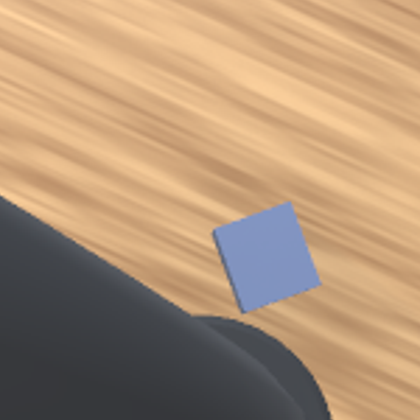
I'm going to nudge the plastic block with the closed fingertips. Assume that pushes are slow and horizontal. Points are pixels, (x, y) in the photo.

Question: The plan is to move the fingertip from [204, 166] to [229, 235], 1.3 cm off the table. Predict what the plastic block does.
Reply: It slides, and turns counterclockwise by about 25° (seen from above).
